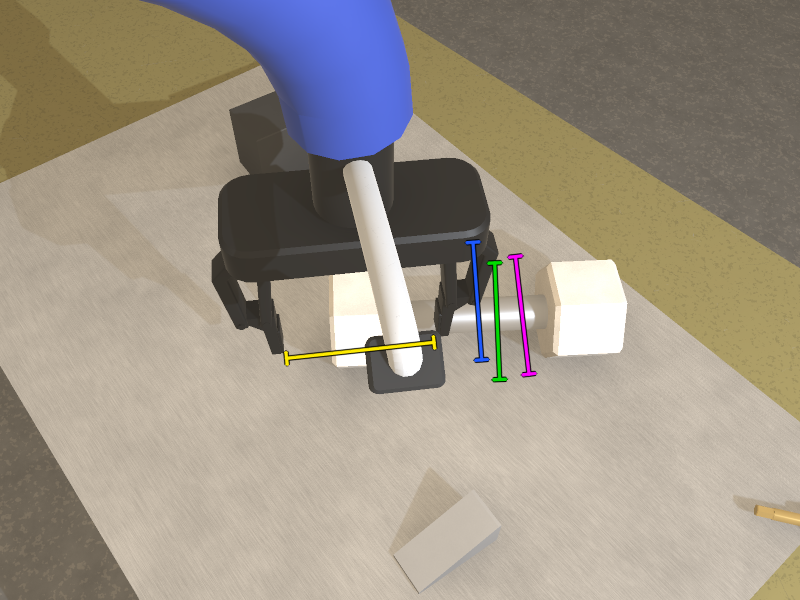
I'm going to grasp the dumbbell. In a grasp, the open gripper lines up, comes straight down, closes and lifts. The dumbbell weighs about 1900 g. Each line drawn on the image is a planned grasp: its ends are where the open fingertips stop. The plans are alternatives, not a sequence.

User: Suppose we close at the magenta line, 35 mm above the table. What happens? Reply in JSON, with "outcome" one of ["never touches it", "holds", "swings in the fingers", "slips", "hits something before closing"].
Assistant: {"outcome": "slips"}

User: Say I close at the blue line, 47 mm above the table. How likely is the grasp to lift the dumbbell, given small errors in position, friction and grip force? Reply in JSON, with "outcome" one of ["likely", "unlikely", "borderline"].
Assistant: {"outcome": "unlikely"}

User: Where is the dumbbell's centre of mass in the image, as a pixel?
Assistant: [472, 315]
